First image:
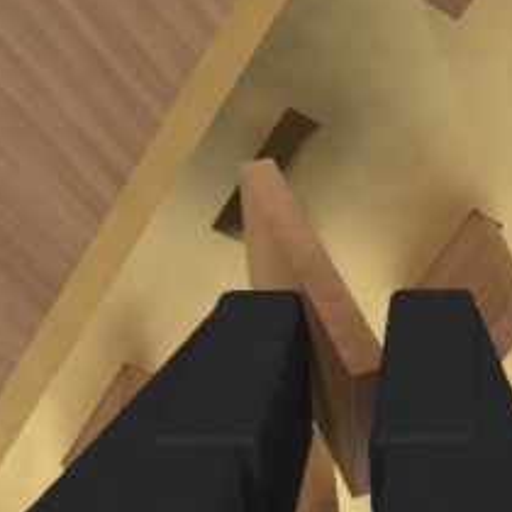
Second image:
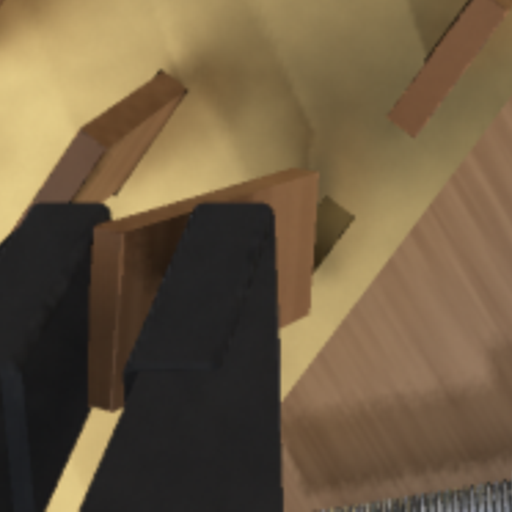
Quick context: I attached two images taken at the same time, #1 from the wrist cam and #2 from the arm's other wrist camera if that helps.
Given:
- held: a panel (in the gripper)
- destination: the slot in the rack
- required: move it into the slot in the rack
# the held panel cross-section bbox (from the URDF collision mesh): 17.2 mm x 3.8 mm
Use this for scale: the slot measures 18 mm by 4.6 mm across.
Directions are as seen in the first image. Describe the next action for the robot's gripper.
Tilt the panel's back end 16° left and 9° towards the camera, pivoting on its leading end. Roll it 35° clockwise, as seen from its back end. Move the panel 0.9 mm right and 4.1 mm towards the camera. Then push it straight in.
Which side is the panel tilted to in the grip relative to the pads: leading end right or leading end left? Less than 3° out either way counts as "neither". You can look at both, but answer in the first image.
left
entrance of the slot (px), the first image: (265,177)
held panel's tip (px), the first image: (259,221)
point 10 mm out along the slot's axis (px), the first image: (267,215)
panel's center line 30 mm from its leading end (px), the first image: (349,394)
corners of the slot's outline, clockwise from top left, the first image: (287,105), (322,125), (244,244), (210,228)
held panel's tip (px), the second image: (302,240)
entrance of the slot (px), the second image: (301,259)
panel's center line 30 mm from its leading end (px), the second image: (140,303)
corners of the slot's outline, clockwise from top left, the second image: (326,194), (355,217), (277,322), (249,300)
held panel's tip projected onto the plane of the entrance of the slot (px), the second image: (310,229)
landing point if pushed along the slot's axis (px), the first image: (258,209)
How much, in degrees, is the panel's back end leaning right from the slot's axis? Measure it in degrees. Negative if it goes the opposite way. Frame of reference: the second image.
-15
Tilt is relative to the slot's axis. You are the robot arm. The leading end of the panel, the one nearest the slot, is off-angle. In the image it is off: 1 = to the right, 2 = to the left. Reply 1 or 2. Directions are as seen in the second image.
1
